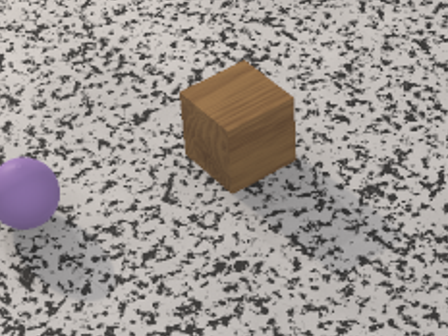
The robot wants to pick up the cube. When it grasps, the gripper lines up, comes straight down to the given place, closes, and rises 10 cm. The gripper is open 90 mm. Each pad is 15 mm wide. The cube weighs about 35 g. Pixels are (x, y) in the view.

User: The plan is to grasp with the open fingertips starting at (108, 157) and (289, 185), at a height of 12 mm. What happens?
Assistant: It slips out as the fingers close.
